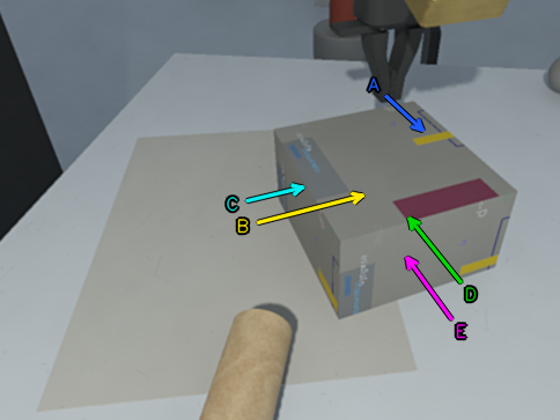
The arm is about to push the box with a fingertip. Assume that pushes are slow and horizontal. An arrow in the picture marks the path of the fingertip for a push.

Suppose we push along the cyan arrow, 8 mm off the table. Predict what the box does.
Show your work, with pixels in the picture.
The push goes from (247, 200) to (302, 187).
In the picture, it goes mostly right.
The center of mass is at (381, 196). Projected to the push's height, it's at (378, 223).
The push's line passes above the center of mass.
Pushing right, above the center of mass, turns it clockwise.
Answer: It slides, and turns clockwise by about 20° (seen from above).
